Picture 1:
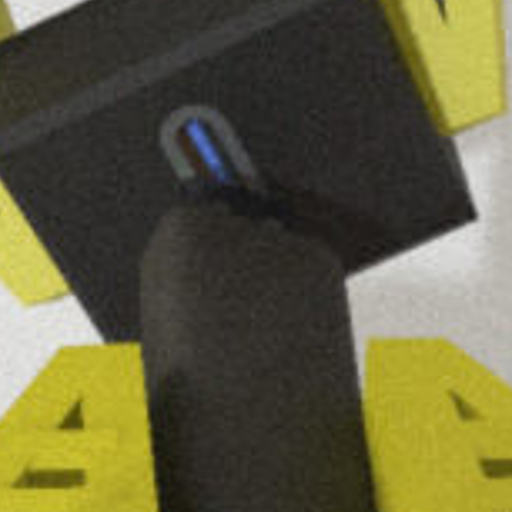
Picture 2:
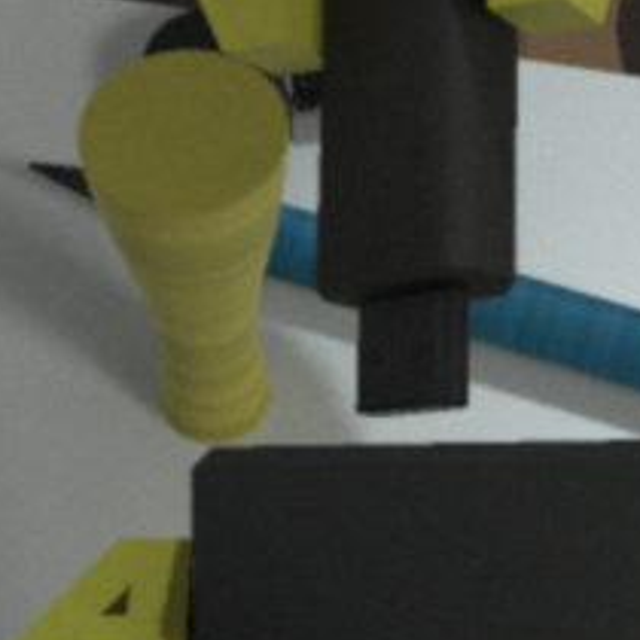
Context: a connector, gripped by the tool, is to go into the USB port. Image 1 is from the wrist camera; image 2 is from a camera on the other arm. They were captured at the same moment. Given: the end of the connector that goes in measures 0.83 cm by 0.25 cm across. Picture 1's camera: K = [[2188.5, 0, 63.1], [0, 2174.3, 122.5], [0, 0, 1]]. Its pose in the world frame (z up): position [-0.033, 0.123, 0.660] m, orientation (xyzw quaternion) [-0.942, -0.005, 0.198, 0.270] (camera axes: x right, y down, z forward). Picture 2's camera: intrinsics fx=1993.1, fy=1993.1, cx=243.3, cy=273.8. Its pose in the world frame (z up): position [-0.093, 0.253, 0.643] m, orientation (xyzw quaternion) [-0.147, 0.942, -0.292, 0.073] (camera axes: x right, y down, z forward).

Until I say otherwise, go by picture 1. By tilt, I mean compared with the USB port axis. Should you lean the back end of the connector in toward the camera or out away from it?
toward
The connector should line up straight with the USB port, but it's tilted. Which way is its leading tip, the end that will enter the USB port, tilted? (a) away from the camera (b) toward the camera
b
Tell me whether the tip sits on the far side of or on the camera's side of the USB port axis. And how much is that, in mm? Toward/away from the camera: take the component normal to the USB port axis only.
far side, 1.3 mm
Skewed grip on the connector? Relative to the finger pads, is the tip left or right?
right
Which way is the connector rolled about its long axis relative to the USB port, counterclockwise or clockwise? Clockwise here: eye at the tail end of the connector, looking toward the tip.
counterclockwise
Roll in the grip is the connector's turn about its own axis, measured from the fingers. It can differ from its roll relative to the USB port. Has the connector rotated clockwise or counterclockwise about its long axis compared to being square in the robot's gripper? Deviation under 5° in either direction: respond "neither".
clockwise
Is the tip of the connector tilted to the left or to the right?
The tip is tilted to the right.
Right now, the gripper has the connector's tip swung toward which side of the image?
Right
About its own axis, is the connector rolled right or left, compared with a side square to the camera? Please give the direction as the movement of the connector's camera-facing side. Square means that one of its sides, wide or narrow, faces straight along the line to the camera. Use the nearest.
right
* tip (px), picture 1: (238, 201)
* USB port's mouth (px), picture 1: (215, 169)
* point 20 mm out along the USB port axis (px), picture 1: (232, 331)
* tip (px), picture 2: (411, 411)
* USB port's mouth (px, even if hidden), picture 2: (427, 449)
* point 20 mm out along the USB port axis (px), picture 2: (417, 113)
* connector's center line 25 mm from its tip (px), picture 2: (418, 10)
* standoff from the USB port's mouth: 2.3 mm
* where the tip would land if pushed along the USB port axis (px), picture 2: (412, 450)
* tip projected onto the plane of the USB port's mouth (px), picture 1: (236, 184)
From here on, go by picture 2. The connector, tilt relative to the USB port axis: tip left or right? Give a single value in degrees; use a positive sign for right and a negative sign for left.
-3
